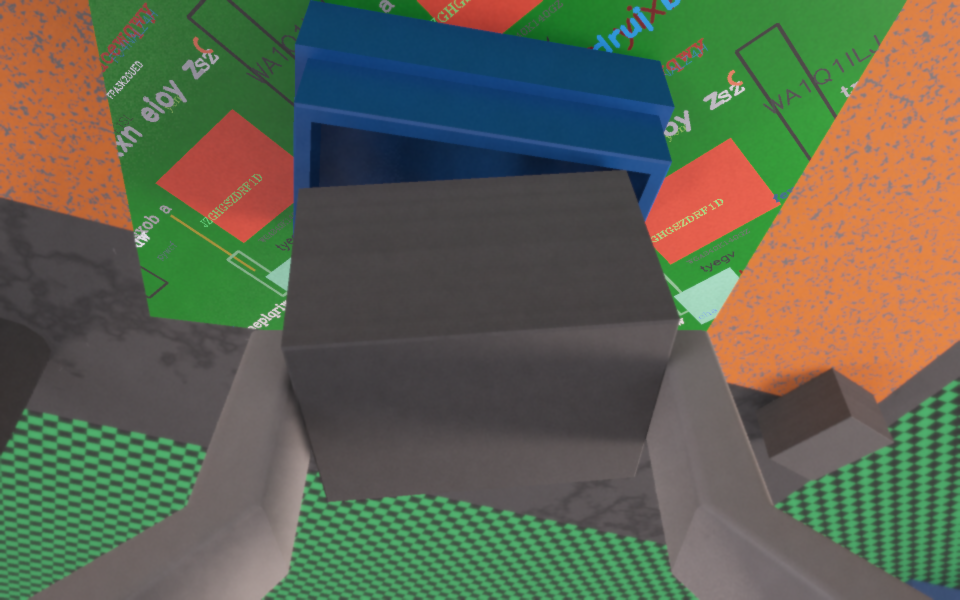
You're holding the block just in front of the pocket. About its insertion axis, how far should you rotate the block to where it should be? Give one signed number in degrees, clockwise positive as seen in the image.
+10°

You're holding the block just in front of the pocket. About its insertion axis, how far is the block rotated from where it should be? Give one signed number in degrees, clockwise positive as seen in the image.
-10°

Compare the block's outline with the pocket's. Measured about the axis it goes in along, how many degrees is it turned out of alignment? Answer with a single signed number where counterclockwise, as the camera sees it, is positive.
+10 degrees

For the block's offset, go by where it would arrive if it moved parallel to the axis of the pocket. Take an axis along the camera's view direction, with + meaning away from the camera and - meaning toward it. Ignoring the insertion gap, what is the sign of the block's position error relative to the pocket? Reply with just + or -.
+

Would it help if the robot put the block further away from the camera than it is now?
No

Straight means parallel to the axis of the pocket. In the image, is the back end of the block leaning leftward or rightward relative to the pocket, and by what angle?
Rightward, 5°
